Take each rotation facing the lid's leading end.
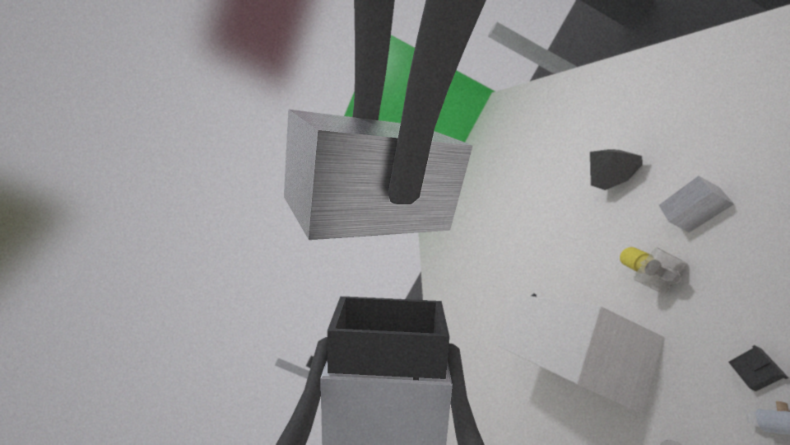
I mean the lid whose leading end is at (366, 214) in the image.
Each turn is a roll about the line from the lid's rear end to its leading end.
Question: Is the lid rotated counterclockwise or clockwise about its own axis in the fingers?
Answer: clockwise
